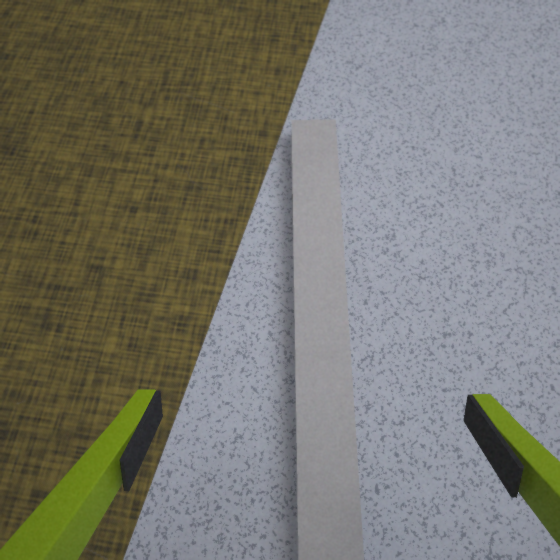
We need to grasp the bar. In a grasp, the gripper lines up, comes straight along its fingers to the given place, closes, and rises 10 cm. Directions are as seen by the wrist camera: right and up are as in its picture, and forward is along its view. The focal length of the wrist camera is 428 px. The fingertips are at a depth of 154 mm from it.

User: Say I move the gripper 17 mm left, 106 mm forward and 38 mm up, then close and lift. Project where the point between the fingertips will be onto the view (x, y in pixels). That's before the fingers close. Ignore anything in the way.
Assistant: [271, 292]

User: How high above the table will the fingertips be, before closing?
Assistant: 6 mm

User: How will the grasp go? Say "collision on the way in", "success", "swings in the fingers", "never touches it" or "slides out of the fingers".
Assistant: success

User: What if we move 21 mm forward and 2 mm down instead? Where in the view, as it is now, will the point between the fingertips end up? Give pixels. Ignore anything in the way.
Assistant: [308, 395]

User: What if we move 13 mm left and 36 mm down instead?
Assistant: [276, 503]

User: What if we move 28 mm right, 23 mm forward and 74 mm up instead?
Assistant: [376, 210]

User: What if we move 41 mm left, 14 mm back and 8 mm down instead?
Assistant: [192, 442]
